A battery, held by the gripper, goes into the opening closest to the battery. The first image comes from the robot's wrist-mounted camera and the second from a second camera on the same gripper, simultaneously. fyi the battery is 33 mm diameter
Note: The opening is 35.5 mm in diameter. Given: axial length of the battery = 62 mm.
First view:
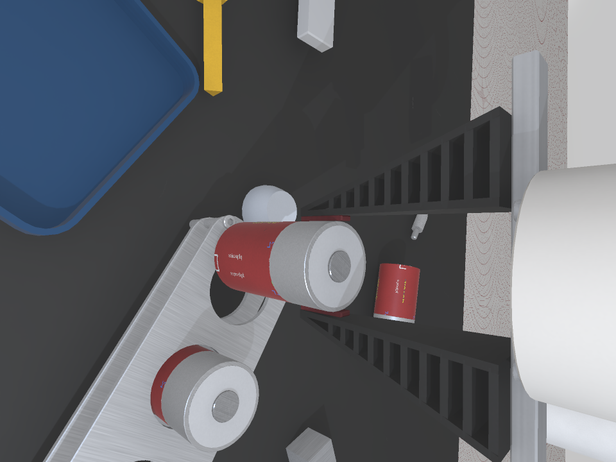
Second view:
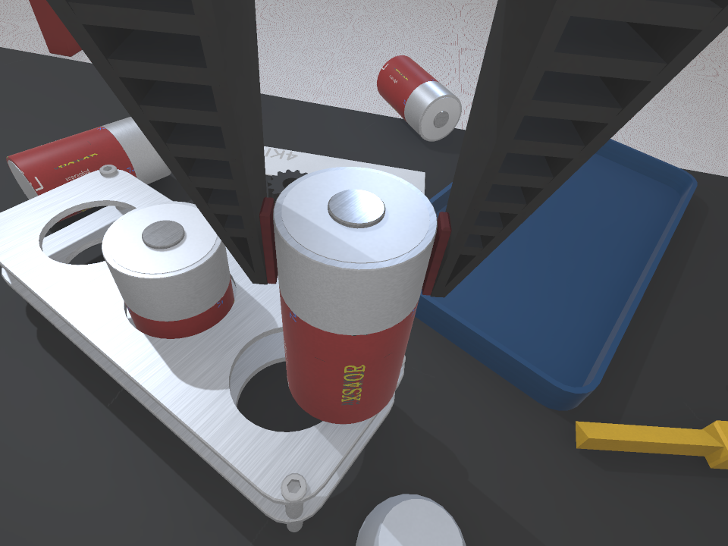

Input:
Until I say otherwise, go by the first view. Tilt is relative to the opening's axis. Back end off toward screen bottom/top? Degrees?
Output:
Toward screen bottom, 2.0°
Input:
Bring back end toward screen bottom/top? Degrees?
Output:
Toward screen top, 2.0°
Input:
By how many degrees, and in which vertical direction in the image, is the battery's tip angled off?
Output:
2.0° up
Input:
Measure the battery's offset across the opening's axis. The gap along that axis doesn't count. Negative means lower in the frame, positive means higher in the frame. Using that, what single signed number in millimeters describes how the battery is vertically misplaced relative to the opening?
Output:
+15.5 mm
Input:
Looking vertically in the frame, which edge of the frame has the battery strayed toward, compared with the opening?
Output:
The top edge
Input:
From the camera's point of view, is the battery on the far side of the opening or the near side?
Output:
The near side
